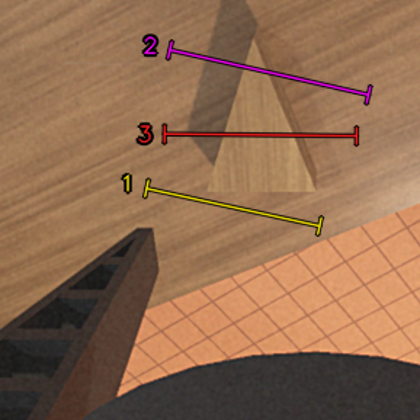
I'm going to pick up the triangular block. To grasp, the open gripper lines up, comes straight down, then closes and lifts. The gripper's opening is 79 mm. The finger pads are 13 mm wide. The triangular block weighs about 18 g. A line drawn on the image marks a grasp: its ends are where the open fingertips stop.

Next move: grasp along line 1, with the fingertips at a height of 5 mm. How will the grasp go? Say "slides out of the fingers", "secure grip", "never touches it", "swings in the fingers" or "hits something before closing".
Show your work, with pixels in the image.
Open fingertips: (146, 188) and (319, 225)
Way in: clear.
Between the pads: nothing. They close 8 mm to the side of it.
Answer: never touches it
